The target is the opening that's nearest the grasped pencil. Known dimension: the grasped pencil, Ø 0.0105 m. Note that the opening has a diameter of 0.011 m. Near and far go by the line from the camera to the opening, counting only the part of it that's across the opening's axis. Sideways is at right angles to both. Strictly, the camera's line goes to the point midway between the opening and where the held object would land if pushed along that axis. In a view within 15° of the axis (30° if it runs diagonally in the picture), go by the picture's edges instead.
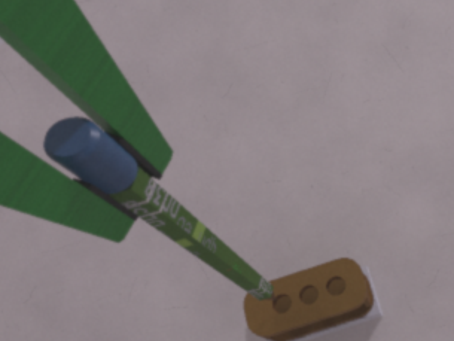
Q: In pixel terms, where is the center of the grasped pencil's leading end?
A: (275, 299)
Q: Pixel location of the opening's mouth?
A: (281, 303)
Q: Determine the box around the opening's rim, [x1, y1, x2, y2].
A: [272, 293, 291, 313]
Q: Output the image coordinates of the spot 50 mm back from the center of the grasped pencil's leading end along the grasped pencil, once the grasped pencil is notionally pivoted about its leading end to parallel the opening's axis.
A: (227, 270)
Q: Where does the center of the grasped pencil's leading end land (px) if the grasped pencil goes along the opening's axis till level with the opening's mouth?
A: (280, 303)
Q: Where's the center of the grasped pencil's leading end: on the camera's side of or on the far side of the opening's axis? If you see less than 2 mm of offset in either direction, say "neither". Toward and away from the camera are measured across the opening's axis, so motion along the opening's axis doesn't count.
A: neither
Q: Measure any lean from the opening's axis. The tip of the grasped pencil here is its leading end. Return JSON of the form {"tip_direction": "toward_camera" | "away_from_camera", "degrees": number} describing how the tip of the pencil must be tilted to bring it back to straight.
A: {"tip_direction": "toward_camera", "degrees": 6.9}
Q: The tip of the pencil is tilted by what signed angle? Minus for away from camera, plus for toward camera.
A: -6.9°
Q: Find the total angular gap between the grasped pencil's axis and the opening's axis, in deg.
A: 7.3 degrees
